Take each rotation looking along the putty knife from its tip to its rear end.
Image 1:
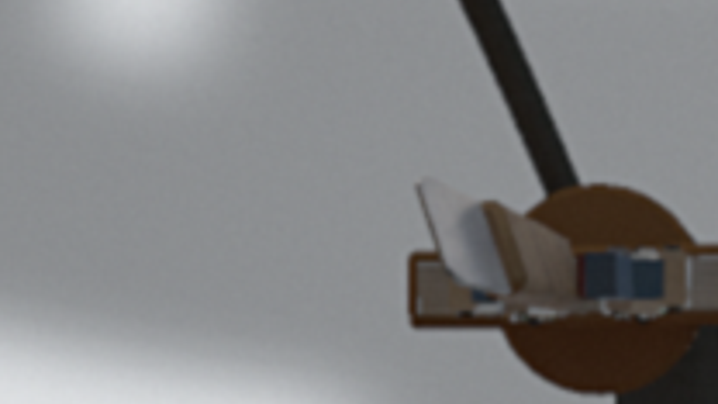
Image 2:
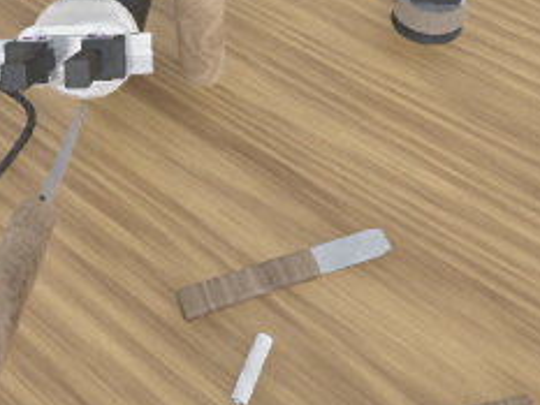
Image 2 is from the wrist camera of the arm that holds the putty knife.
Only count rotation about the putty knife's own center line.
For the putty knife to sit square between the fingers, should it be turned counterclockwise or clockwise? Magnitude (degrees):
clockwise, 19°

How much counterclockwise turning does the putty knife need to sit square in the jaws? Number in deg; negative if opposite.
-19

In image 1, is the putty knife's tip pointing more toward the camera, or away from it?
toward
